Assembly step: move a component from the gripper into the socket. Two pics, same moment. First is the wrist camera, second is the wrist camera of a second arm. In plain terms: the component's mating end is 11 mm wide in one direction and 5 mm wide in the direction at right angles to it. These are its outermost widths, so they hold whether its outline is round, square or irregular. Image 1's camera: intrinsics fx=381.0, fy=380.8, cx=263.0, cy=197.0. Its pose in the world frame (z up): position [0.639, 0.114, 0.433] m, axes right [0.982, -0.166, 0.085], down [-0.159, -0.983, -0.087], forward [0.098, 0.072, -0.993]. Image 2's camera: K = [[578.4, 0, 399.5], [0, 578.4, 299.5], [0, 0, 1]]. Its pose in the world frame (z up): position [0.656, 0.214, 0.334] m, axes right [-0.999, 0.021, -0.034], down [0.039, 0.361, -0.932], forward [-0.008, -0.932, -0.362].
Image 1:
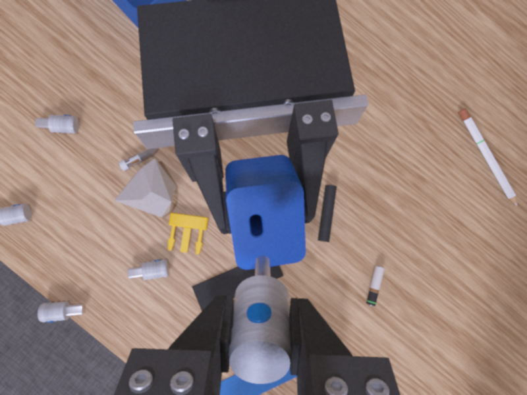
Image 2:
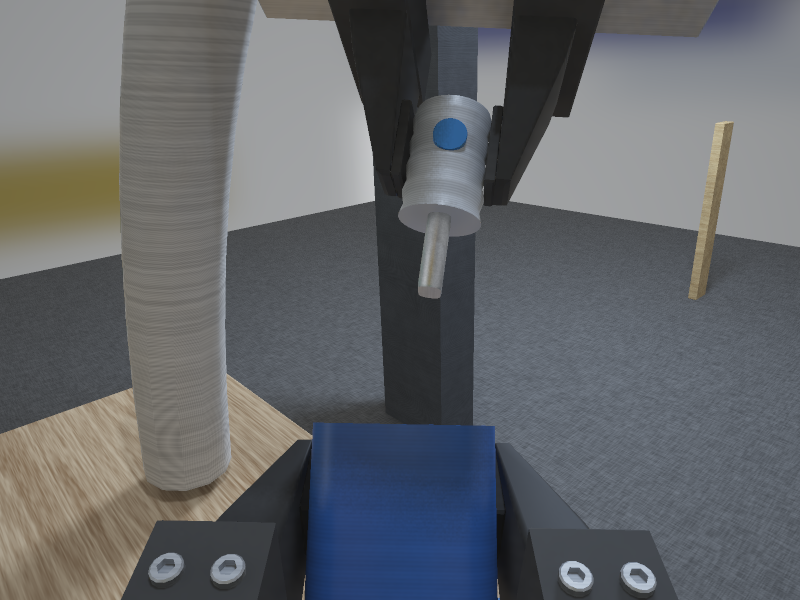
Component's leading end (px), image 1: (263, 266)
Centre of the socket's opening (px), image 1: (256, 226)
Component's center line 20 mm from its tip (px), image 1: (261, 306)
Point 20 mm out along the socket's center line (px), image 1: (261, 254)
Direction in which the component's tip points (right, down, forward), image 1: [0.02, -0.49, 0.87]
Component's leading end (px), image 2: (429, 292)
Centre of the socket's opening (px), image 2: (428, 425)
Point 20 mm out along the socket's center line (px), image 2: (429, 327)
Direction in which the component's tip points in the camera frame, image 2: [-0.14, 0.97, -0.21]
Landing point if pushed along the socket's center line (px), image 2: (428, 425)
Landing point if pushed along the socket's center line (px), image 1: (256, 226)

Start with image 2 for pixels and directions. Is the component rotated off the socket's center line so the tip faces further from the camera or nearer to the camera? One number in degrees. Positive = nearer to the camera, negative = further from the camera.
0

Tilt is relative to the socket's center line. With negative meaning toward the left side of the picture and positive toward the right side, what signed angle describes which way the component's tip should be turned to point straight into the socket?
+7°
